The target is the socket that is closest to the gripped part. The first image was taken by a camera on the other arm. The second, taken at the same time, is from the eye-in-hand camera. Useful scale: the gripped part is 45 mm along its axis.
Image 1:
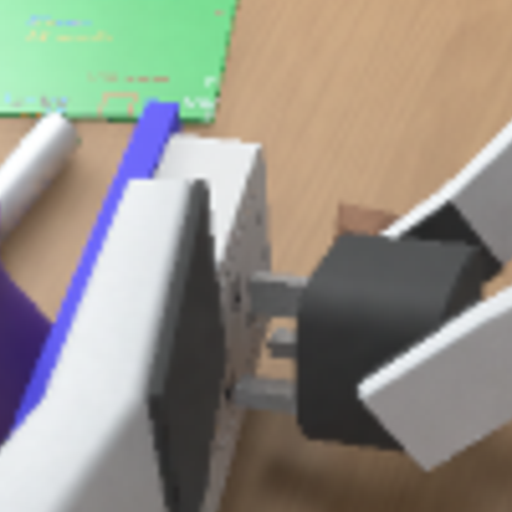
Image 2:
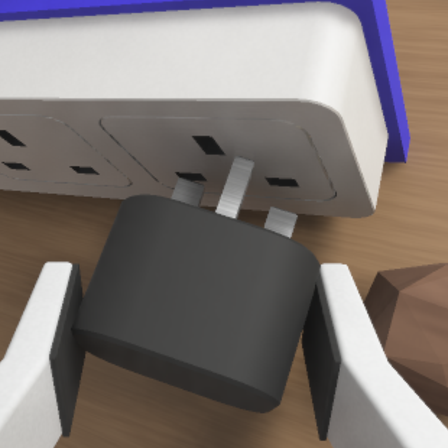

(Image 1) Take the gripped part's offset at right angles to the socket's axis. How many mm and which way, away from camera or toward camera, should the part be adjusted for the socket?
5.9 mm toward the camera.
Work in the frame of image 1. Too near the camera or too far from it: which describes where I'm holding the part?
Too far from it.
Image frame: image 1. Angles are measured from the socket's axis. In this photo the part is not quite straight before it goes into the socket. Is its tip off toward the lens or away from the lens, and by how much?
Away from the lens, 7°
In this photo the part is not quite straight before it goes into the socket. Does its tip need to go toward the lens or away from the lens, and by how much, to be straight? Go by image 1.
Toward the lens, 7°
